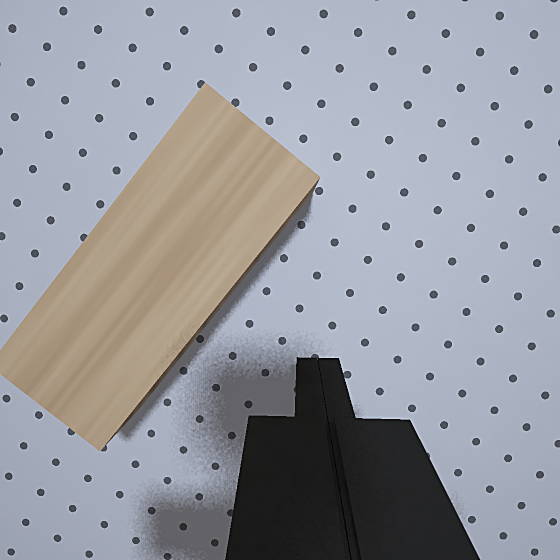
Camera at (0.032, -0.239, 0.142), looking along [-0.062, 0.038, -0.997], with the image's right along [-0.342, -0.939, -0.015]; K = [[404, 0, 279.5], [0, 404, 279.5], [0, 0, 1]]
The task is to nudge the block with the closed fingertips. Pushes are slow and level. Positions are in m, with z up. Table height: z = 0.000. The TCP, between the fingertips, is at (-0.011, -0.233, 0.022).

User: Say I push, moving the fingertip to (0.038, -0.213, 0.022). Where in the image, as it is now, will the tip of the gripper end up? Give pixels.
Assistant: (196, 263)

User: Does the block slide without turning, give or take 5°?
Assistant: No
